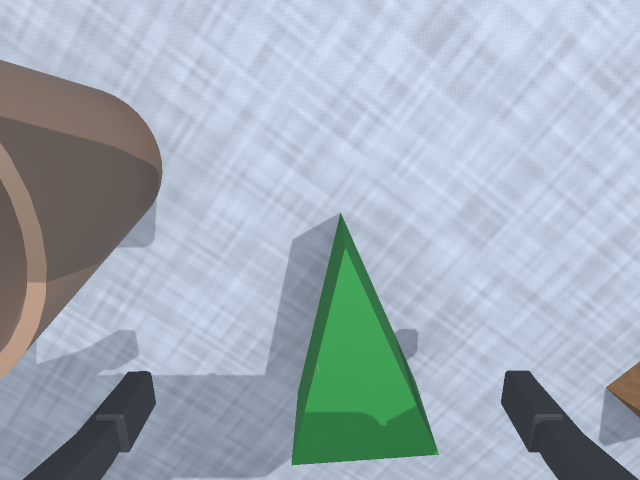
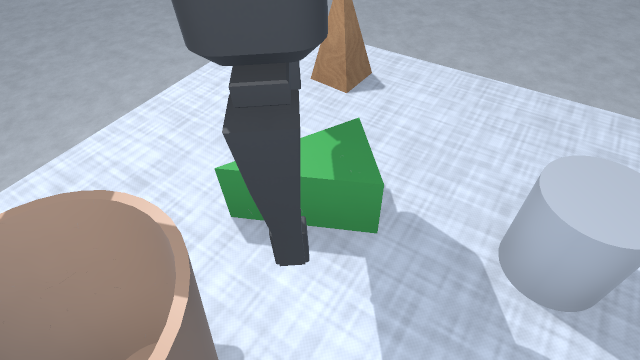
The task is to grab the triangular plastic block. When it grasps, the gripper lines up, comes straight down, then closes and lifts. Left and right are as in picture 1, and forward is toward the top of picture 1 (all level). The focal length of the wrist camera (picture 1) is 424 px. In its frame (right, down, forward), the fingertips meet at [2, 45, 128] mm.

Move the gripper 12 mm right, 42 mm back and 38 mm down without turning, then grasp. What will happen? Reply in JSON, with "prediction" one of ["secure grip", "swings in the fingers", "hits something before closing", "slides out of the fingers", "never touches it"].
{"prediction": "secure grip"}
